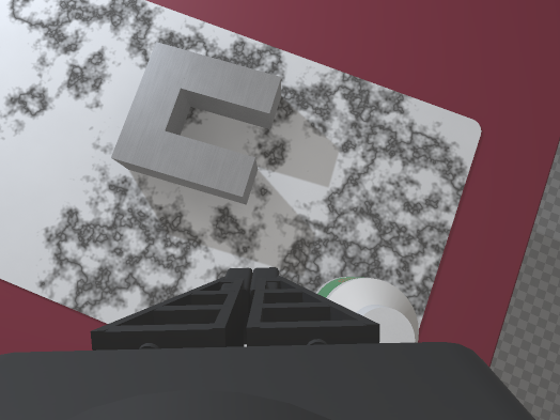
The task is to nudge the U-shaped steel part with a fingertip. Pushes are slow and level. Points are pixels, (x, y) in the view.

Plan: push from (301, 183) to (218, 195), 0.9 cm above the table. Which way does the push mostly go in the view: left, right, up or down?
left

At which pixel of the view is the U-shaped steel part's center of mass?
(195, 123)

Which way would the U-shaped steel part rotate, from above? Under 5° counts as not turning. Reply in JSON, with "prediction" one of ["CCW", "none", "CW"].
{"prediction": "CW"}
